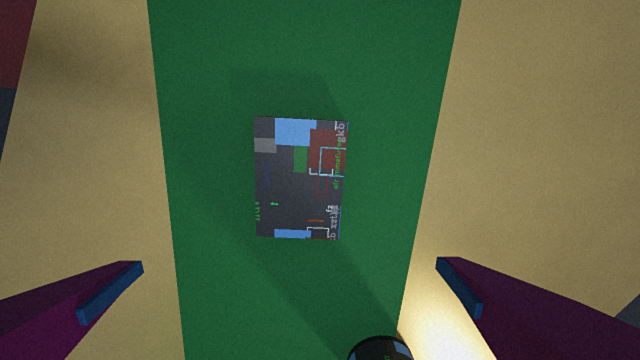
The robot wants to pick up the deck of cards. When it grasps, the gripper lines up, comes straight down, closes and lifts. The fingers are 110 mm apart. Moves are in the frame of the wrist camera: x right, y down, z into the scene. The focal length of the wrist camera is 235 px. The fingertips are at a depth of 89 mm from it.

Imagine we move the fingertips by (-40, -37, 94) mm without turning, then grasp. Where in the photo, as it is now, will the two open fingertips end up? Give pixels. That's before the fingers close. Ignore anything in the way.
(183, 174) and (325, 173)

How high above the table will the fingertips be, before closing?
2 mm

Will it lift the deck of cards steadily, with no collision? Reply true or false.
false

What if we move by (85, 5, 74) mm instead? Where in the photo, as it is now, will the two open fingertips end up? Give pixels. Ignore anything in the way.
(347, 234) and (505, 232)

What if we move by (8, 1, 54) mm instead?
(224, 235) and (404, 233)

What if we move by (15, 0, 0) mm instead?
(184, 265) and (475, 262)

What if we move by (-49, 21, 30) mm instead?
(91, 285) and (310, 282)

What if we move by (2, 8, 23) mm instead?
(184, 264) and (414, 261)

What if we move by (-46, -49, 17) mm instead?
(69, 143) and (315, 142)

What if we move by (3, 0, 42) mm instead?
(206, 238) and (404, 235)
